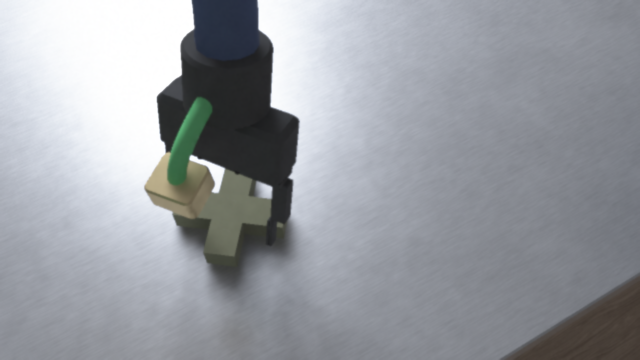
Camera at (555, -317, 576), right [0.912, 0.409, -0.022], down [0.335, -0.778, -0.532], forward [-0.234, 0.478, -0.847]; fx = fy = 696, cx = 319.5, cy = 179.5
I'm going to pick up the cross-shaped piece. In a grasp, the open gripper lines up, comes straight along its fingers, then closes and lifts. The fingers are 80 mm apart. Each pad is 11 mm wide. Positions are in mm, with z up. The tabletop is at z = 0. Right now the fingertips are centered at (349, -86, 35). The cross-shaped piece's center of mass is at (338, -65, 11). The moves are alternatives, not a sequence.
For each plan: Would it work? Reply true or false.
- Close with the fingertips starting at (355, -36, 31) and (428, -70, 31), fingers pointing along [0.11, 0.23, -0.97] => false
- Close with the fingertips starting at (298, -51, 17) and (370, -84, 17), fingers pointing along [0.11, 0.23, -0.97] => true
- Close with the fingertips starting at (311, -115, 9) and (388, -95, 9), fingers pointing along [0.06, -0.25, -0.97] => true
